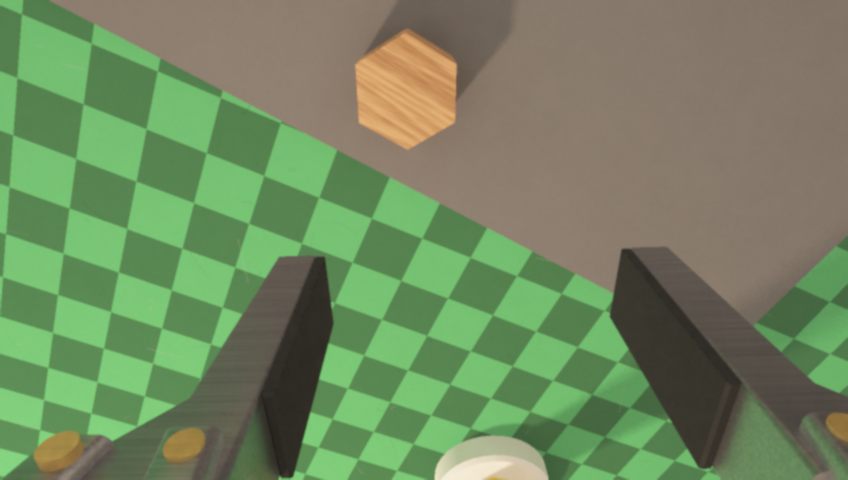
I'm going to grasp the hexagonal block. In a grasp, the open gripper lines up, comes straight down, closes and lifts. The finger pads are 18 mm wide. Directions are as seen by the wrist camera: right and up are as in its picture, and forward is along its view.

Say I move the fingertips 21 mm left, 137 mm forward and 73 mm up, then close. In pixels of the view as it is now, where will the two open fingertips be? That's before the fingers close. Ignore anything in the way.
(340, 118) and (466, 115)

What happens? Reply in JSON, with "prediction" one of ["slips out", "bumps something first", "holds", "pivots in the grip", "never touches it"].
{"prediction": "holds"}
